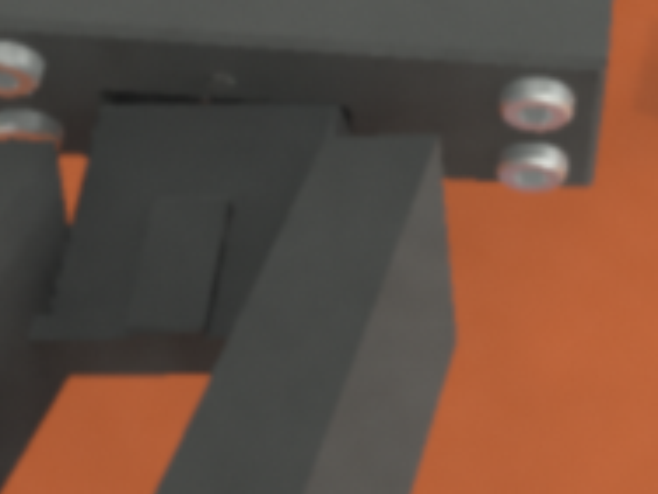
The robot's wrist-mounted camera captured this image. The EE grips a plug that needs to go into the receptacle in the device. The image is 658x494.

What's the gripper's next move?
Roll the plug 9 deg clockwise, as seen from its rear end. Then slide it straight in.
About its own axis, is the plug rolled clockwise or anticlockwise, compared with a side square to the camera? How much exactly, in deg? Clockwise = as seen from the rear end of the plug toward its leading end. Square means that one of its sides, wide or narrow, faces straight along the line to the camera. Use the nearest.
anticlockwise, 19 deg
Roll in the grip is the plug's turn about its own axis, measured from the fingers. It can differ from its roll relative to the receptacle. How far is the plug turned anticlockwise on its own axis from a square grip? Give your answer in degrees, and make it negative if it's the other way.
0
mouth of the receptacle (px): [227, 119]
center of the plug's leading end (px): [228, 121]
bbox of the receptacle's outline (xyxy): [95, 89, 353, 148]
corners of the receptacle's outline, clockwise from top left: [95, 89], [350, 106], [353, 148], [107, 132]
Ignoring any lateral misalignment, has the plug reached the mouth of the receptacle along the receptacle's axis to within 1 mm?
yes
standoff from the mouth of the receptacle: 0.2 mm
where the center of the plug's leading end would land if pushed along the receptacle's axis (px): [228, 119]
